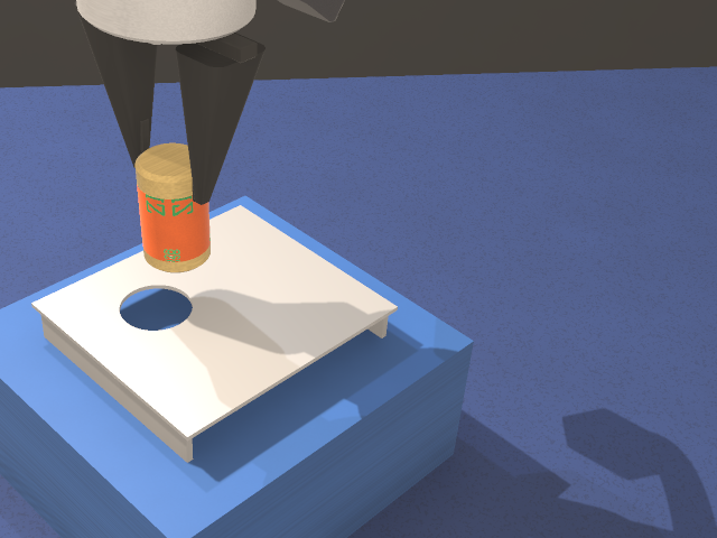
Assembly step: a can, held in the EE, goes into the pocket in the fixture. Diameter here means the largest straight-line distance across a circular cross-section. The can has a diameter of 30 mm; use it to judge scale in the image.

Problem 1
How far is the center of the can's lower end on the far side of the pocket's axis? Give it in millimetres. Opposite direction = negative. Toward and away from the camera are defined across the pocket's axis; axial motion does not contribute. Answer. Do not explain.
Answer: 5
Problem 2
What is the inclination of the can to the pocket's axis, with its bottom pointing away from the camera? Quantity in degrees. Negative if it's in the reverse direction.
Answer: 1
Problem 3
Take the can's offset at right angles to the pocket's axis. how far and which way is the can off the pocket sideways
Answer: 11 mm right
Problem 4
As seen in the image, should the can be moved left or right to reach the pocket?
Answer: Left
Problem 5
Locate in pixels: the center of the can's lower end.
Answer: (177, 255)
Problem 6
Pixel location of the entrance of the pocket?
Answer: (156, 307)
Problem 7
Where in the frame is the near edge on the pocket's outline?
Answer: (157, 330)
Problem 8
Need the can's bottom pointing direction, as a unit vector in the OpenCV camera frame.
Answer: [-0.05, 0.78, 0.62]
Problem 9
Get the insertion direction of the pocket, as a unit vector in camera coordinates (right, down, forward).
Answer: [-0.07, 0.80, 0.60]
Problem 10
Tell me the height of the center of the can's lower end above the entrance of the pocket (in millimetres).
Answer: 25 mm
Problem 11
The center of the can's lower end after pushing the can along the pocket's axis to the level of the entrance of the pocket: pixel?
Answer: (179, 298)
